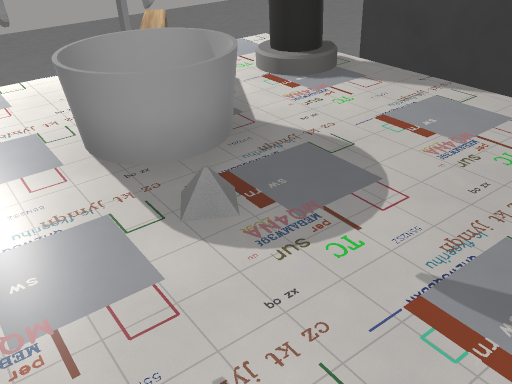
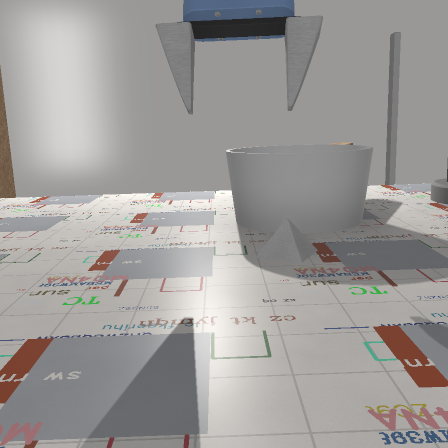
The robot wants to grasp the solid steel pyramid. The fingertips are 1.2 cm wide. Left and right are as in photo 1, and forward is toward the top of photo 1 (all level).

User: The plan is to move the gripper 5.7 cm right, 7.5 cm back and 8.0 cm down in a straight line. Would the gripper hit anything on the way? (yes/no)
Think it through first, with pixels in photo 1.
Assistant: Path of the gripper's tip: (82, 14) to (178, 197)
Height above the table: 10.2 cm to 2.1 cm
Nothing is in the way.
Answer: no
